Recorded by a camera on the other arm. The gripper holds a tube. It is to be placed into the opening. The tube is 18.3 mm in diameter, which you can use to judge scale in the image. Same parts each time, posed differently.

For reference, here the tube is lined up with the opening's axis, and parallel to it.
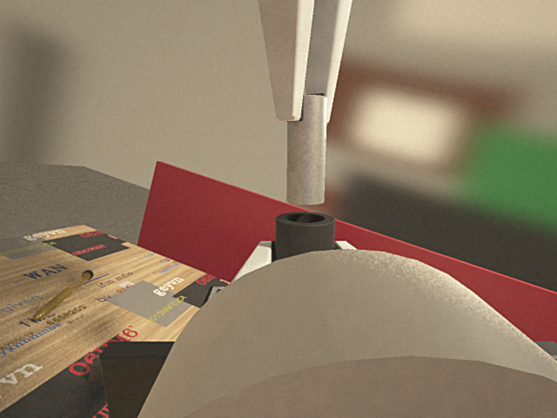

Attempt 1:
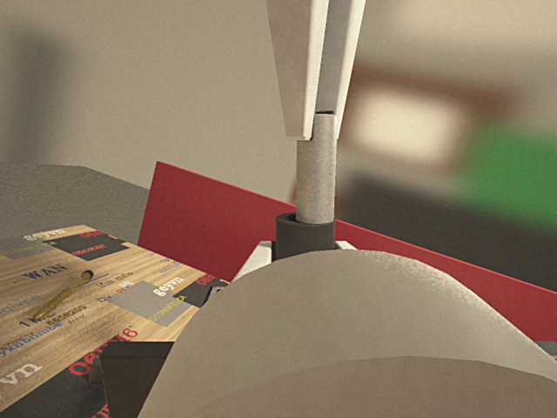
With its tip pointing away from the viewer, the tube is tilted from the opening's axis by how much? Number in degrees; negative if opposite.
0
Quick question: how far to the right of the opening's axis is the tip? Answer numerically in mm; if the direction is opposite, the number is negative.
4.7
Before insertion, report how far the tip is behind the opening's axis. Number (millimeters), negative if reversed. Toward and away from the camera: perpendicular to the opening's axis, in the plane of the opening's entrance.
-2.5
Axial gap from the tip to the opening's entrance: 0.1 mm
